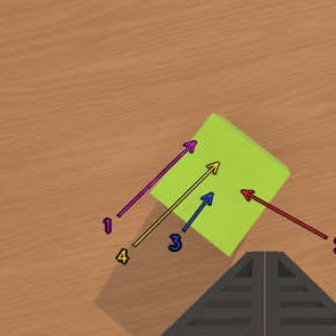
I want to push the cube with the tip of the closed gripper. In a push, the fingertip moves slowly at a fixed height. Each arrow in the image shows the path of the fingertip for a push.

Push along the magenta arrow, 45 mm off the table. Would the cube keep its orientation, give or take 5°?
No.
